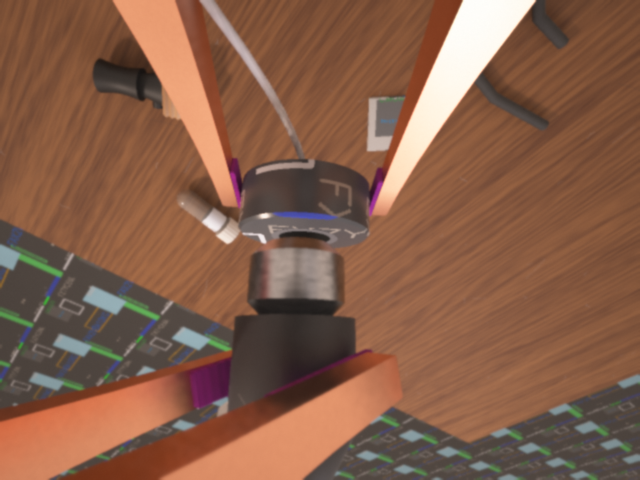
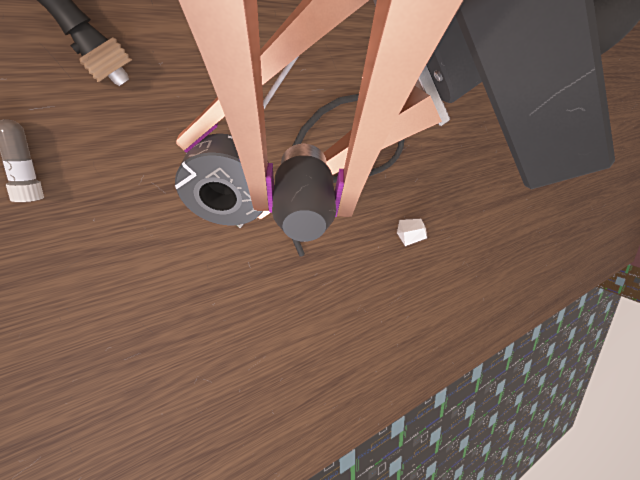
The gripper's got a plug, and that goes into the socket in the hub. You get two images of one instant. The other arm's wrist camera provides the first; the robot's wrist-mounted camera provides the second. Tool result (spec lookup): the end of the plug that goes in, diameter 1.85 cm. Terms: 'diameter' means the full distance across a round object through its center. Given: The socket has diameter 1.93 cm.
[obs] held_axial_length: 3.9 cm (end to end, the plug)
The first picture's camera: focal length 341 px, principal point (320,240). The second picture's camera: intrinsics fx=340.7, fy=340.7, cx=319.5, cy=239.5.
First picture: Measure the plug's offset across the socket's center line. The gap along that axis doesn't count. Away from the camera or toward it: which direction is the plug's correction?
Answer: Away from the camera.
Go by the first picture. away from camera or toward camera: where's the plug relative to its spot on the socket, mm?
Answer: toward camera, 56.6 mm
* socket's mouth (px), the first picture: (304,237)
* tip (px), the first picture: (298,246)
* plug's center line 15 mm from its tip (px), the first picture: (295,323)
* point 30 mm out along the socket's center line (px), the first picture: (299,320)
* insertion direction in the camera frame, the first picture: [0.04, -0.97, 0.24]
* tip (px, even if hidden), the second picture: (303,160)
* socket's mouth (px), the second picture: (218,196)
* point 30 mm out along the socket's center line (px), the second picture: (203,238)
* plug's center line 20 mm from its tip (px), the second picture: (304,190)
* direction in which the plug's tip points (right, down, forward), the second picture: [-0.04, -0.73, 0.69]
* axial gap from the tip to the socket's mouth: 0.0161 m
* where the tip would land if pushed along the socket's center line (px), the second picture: (305,139)
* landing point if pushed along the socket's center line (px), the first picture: (302,171)
